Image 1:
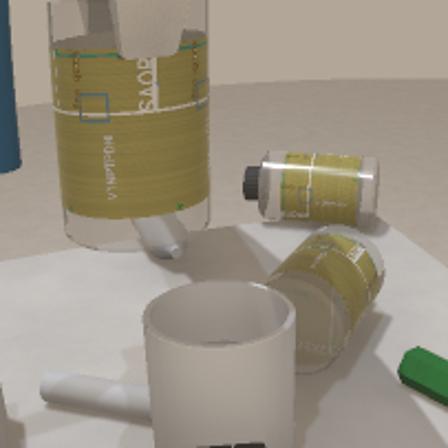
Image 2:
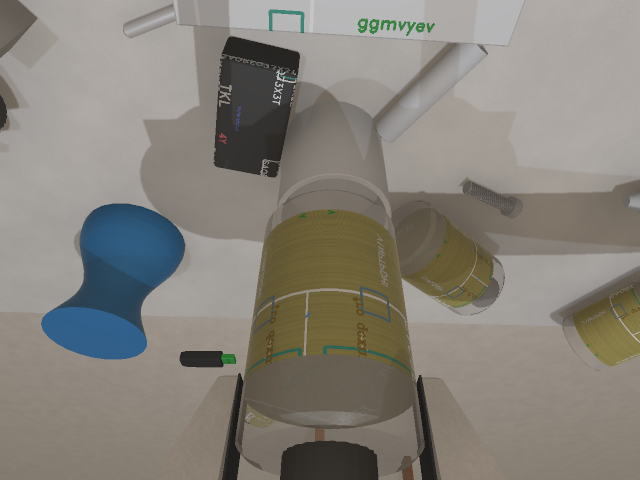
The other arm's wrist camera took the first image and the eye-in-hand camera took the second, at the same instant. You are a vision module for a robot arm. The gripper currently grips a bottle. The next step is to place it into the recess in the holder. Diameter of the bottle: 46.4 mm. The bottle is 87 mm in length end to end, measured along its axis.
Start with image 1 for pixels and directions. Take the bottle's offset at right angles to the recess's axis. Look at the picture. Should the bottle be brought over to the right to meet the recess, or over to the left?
right

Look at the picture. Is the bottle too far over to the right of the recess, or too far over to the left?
left

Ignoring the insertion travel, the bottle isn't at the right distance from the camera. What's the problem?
It's too close to the camera.
